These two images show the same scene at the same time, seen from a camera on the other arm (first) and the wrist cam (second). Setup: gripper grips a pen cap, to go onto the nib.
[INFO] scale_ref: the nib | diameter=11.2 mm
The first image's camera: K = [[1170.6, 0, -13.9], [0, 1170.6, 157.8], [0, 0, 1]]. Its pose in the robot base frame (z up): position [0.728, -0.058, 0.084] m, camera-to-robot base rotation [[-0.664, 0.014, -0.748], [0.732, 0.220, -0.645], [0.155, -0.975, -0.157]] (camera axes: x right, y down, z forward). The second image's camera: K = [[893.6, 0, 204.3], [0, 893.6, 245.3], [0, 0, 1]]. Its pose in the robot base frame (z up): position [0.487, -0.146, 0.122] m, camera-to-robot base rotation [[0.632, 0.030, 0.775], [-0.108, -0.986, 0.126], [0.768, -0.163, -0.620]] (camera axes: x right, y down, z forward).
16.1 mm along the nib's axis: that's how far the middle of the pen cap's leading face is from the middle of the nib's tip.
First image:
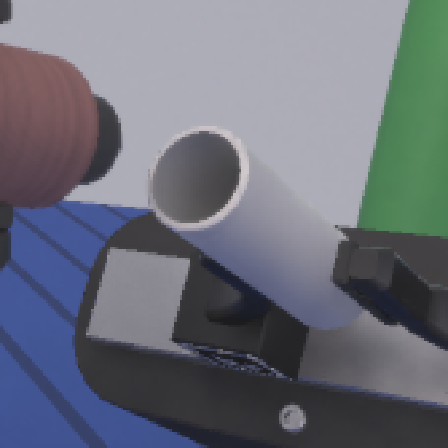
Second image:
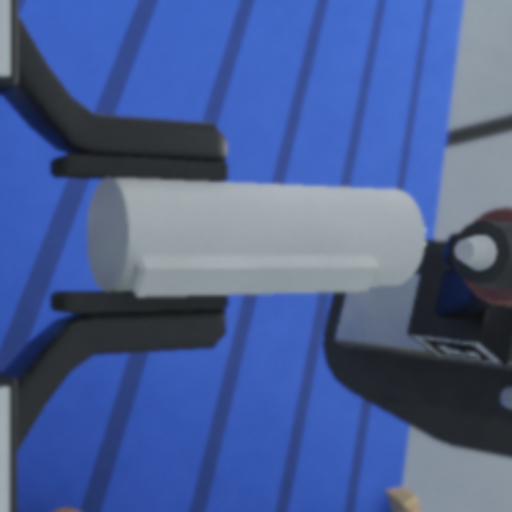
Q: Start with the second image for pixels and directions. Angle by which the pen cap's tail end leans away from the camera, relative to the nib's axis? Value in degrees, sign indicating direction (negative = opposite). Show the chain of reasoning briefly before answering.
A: If it were straight, the pen cap would be seen about 34° from end-on
It's seen about 50° from end-on
Its tail end leans 50 - 34 = 16° away from the camera, so its leading end points towards the camera
Final answer: 16
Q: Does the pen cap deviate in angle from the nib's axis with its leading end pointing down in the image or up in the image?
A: up
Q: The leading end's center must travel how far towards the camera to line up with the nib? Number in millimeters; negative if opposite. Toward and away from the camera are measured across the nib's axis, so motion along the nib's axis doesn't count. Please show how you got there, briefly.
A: The second image: leading end at (393, 237), nib at (464, 250)
The first image: leading end at (195, 176), nib at (112, 143)
Let g be the gap along the axis, d the offset away from the second image's camera, and s the offset downward in the second image
s ≈ -0.3 mm
In the second image it looks 10.0 mm out along the axis: 0.49 g + 0.87 d = 10.0
In the first image it looks 2.3 mm across the axis (down is positive): 0.98 d + 0.22 s = 2.3
Solving: g = 16.1 mm, d = 2.4 mm
Final answer: 2.4
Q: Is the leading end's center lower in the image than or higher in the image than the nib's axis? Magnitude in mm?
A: 0.3 mm higher
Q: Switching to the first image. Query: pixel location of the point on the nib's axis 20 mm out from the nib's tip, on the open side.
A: (210, 160)
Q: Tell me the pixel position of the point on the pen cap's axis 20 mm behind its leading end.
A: (262, 230)
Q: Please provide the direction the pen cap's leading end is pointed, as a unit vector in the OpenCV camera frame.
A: [-0.58, -0.37, -0.72]
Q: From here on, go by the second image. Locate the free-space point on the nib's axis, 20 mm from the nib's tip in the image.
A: (392, 239)
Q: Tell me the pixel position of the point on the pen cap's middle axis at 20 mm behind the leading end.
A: (276, 236)
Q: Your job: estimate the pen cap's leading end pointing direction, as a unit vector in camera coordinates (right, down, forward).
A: [0.88, 0.00, 0.47]
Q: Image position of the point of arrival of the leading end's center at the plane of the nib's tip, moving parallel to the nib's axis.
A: (450, 246)
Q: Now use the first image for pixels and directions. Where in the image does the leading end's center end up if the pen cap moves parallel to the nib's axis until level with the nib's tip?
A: (114, 165)
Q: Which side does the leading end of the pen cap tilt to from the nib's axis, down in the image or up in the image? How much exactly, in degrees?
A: 17 deg up
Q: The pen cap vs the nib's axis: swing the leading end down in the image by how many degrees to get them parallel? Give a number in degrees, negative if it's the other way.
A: 17
